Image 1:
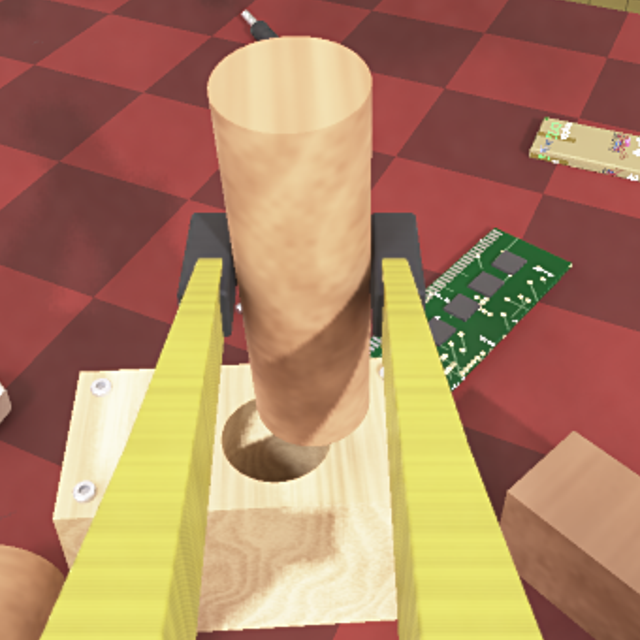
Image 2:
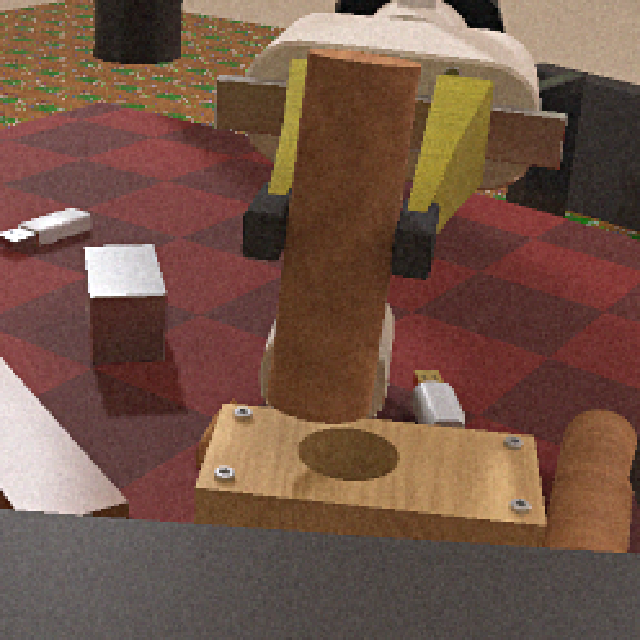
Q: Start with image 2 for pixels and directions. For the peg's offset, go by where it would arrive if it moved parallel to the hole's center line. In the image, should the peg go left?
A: No
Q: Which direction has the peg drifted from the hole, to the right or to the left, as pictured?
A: It has drifted to the left.
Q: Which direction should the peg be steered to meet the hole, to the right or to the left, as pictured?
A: It should be steered to the right.
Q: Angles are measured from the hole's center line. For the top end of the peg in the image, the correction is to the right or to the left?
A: left
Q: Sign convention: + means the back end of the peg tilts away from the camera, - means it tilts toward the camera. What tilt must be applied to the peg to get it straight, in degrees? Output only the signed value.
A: -6
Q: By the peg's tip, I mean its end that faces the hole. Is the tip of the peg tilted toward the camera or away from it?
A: toward
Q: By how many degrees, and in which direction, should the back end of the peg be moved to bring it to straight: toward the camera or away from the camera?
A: 6°, toward the camera
